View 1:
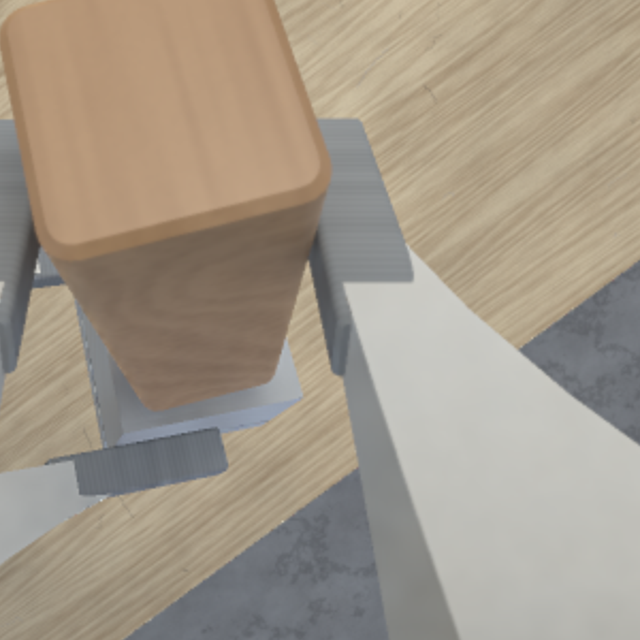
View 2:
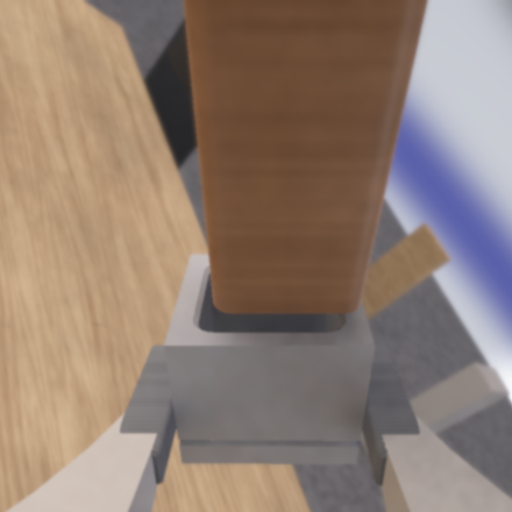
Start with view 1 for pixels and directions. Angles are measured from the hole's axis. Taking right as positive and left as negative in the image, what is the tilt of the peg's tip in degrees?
14°
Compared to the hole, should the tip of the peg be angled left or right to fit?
Left.
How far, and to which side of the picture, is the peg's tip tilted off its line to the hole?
14° to the right
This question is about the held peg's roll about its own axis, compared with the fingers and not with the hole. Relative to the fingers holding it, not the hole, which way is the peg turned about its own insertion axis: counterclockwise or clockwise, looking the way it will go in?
Counterclockwise
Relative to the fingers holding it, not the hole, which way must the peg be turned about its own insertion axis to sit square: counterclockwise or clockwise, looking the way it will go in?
Clockwise
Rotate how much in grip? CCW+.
-14°
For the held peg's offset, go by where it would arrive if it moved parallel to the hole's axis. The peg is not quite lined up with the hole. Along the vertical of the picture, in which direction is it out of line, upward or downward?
Downward
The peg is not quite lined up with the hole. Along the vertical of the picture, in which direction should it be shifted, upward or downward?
Upward
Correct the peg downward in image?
No
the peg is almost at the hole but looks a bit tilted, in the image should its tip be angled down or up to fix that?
its tip should be angled down.
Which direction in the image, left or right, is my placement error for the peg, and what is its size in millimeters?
Left, 1.1 mm
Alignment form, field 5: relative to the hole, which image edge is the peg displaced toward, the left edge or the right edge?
Left edge
